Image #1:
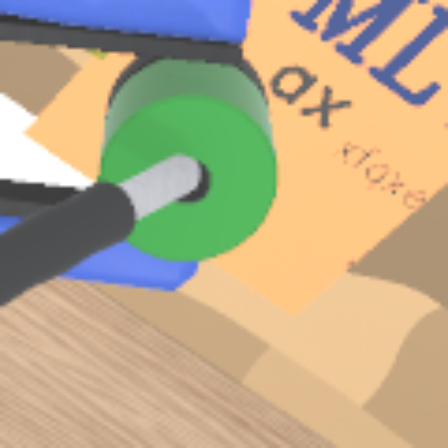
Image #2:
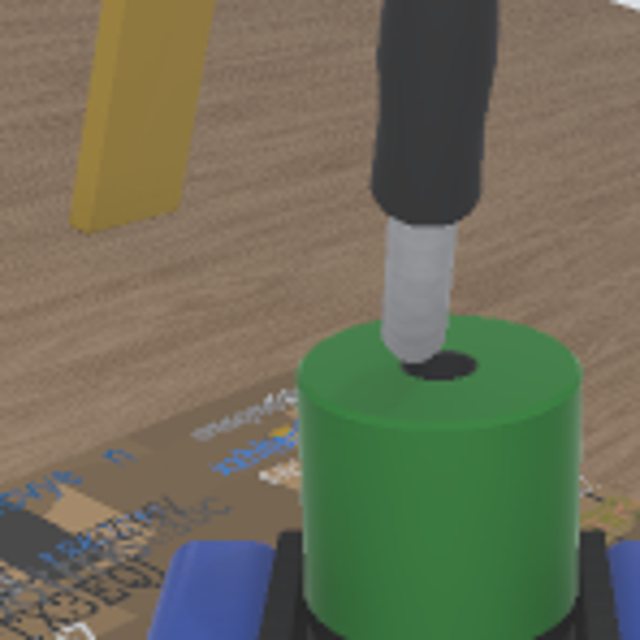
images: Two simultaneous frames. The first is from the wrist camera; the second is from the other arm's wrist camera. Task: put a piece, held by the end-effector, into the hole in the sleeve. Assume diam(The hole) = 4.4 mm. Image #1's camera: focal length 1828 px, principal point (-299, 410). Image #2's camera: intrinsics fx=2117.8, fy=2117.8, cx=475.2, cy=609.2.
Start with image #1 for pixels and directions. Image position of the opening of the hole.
(186, 181)
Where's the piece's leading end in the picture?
(188, 170)
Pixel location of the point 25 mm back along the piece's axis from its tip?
(42, 246)
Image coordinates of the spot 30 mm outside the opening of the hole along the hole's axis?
(187, 295)
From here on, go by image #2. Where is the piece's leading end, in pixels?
(412, 345)
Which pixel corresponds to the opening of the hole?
(439, 365)
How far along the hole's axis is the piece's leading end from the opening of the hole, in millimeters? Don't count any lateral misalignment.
1.4 mm
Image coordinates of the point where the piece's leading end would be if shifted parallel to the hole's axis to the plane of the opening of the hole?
(412, 366)
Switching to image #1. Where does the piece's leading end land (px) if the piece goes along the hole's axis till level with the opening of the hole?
(188, 166)
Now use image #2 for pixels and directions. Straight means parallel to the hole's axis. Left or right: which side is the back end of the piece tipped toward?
Right
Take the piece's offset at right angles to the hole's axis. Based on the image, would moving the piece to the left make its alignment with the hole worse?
Yes
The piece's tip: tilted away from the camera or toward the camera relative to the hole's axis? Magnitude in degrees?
away, 30.5°
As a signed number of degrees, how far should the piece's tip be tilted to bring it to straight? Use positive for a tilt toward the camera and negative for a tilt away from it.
+30.5°
